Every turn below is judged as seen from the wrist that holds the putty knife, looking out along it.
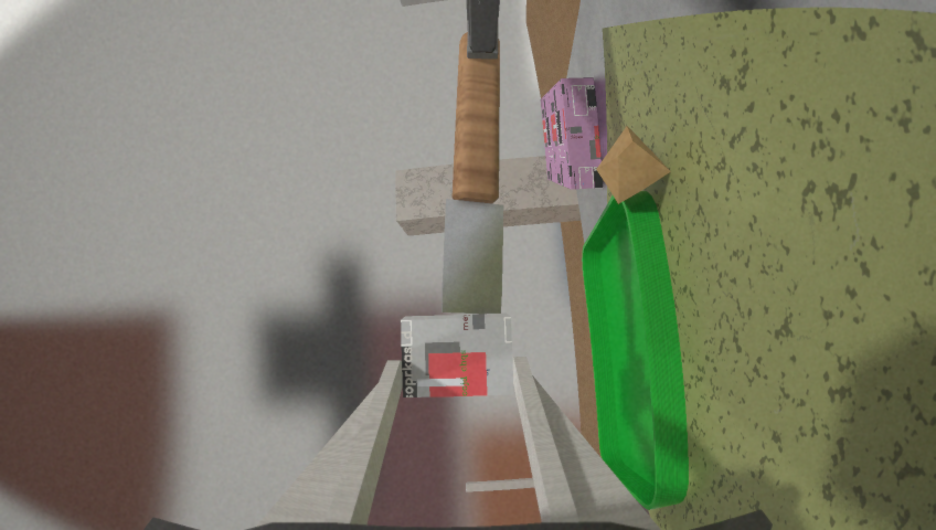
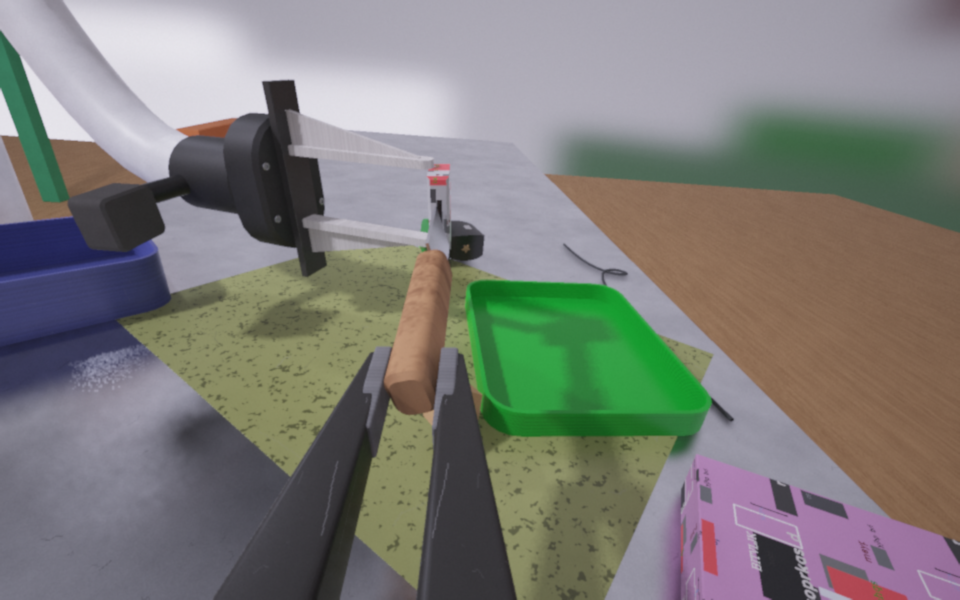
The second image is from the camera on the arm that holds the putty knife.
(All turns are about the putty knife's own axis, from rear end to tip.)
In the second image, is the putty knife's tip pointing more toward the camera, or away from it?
away
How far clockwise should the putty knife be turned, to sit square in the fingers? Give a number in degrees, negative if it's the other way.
15
